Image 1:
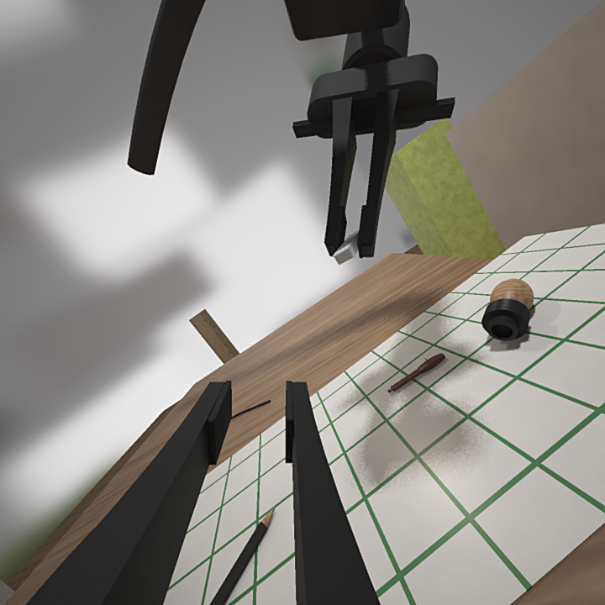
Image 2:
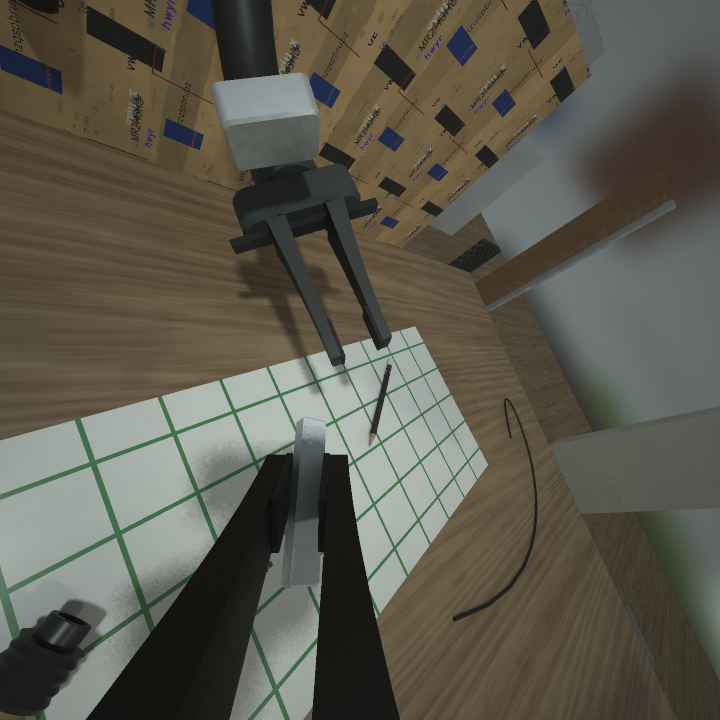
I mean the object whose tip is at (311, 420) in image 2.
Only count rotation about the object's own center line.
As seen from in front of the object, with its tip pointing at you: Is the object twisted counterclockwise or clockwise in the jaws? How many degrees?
31.3° counterclockwise

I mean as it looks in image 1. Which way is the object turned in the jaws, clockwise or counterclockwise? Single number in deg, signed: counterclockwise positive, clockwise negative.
31.3

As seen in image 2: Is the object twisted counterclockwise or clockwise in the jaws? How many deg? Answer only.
31.3° clockwise

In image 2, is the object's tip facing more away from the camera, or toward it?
Away

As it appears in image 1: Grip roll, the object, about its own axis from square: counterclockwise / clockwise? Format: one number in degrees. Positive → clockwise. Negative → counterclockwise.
-31.3
